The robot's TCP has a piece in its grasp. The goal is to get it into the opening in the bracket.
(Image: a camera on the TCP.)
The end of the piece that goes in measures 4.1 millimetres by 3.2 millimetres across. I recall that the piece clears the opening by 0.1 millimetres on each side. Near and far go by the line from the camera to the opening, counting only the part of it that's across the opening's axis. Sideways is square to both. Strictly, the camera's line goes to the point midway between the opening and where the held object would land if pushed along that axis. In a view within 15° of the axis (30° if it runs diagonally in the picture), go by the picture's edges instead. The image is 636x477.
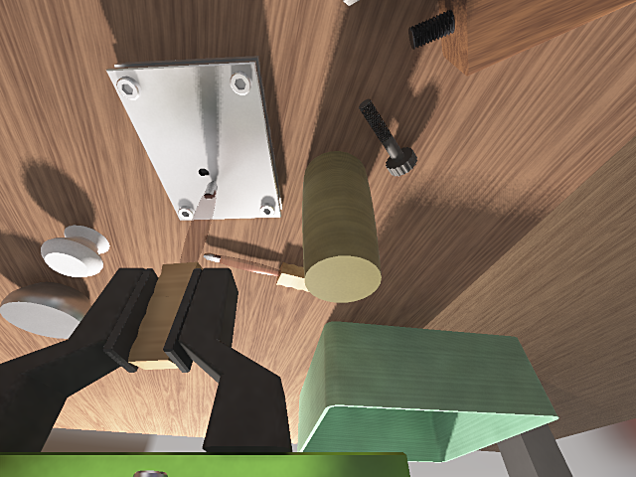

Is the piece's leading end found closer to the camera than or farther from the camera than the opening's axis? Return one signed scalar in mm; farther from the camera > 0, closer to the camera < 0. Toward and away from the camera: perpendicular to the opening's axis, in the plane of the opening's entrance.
2
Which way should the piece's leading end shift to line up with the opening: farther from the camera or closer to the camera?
closer
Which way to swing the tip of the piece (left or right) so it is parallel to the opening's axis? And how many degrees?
4° right
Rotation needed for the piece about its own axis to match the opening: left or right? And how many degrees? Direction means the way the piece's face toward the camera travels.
Hard to tell from this view: probably between 1° left and 29° right. A closer look or another angle would help.
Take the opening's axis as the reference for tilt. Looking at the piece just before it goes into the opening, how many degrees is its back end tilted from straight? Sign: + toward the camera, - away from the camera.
-6°
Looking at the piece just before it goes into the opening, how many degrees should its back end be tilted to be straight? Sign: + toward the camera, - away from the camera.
+6°
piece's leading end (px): (213, 182)
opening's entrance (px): (203, 172)
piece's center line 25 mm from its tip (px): (199, 227)
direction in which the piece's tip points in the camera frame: [-0.01, -0.78, 0.62]
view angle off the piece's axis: 44°
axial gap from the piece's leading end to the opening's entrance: 0 mm
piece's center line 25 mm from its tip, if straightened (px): (196, 221)
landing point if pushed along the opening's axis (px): (213, 182)
